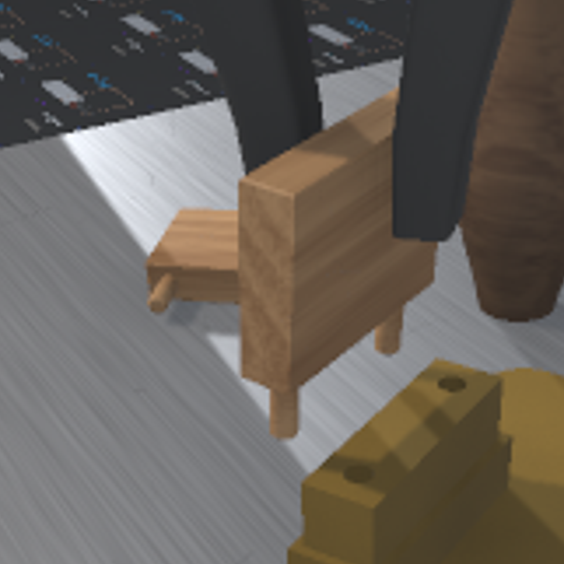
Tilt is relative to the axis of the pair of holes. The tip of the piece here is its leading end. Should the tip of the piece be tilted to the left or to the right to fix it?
The tip should be tilted to the right.
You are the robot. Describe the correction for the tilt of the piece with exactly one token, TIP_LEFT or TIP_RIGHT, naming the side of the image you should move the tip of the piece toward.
TIP_RIGHT
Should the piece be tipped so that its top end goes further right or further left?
left
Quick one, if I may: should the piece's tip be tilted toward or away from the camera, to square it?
Toward
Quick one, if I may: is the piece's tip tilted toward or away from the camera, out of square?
Away
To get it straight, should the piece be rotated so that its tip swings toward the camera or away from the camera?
Toward the camera
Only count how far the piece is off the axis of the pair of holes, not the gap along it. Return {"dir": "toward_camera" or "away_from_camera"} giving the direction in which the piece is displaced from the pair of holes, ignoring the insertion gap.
{"dir": "away_from_camera"}
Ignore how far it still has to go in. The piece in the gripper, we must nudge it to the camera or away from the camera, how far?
To the camera, 5.5 mm.
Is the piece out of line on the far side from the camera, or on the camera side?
On the far side from the camera, 5.5 mm.
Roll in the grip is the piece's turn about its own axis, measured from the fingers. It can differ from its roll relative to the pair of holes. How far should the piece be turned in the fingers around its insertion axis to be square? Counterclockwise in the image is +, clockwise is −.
16°
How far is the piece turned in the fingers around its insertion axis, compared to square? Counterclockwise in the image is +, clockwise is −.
-16°
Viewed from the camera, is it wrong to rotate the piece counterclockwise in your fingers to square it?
No
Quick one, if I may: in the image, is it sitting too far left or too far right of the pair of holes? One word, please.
left
